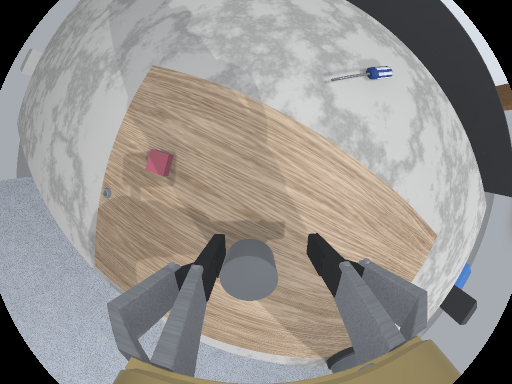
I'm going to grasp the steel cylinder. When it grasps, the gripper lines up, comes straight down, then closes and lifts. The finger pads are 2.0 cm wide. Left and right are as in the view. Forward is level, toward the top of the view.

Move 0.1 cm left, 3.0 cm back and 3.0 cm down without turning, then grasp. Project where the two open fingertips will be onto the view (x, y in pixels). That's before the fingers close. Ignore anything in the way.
[230, 257] and [296, 257]

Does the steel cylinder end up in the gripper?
No.

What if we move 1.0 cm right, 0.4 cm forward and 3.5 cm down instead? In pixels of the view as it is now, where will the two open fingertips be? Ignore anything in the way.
[239, 227] and [307, 226]

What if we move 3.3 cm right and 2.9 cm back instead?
[263, 272] and [335, 267]

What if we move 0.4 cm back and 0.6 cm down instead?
[226, 245] and [305, 245]

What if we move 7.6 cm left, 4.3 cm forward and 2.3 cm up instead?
[130, 199] and [211, 201]

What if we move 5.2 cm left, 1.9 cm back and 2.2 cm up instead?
[165, 269] and [248, 277]
